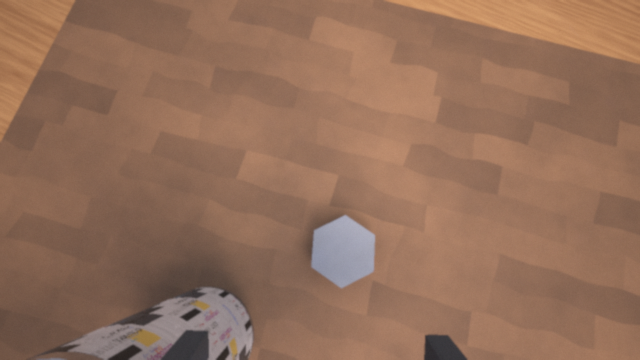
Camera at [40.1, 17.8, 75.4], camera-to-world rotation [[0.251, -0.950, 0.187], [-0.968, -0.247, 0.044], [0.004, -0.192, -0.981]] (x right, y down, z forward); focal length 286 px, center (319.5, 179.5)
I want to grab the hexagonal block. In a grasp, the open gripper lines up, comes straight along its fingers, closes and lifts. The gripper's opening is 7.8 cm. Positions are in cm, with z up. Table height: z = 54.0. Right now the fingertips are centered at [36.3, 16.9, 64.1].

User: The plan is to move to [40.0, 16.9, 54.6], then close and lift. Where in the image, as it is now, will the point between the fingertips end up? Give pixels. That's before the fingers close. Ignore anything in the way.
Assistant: [330, 240]

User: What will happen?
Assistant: It's held firmly, and lifts cleanly.

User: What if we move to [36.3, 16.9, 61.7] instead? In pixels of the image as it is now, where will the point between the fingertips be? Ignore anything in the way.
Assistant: [317, 325]

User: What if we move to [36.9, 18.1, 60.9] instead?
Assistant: [296, 300]
